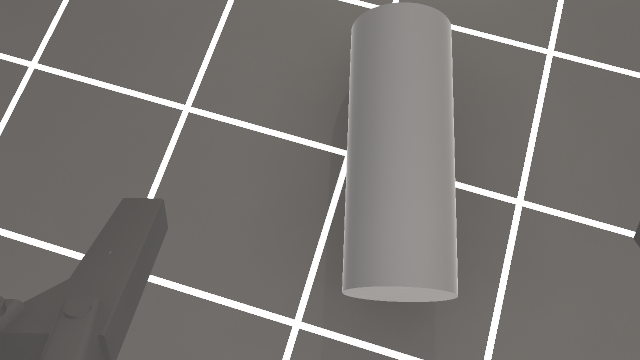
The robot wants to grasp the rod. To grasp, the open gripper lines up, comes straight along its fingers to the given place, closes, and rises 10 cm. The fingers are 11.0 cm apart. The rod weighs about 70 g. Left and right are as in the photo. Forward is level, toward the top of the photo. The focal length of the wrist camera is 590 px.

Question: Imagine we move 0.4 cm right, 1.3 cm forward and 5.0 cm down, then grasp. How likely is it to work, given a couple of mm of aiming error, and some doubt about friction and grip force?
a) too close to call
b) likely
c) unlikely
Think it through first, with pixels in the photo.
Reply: Open fingertips: (221, 216) and (564, 223)
Their height above the table: 0.8 cm
Way in: clear.
The fingers overlap it by 3.6 cm from their tips.
Width at the pads: 3.3 cm
Once gripped, the pads press on it head-on.
Weight: about 70 g
Center of mass: (400, 153)
The pads can hold that.
Answer: b

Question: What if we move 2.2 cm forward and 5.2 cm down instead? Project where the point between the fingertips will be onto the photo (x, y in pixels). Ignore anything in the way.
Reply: (377, 193)

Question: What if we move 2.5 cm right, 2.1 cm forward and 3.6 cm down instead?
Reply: (464, 180)
